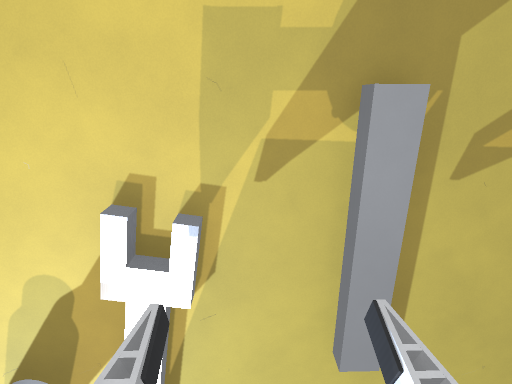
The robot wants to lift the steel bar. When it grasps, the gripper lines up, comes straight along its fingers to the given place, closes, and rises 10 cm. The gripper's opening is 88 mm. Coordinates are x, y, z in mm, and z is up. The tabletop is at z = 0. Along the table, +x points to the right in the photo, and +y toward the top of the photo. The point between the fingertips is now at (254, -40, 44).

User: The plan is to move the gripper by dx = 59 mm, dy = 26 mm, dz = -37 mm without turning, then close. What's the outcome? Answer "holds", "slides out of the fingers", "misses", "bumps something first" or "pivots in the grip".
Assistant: holds

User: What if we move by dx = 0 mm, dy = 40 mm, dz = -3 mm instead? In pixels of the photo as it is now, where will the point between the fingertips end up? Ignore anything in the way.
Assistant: (268, 224)

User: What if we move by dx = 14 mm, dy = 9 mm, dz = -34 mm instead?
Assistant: (290, 252)

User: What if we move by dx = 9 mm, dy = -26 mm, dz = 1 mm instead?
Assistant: (286, 358)
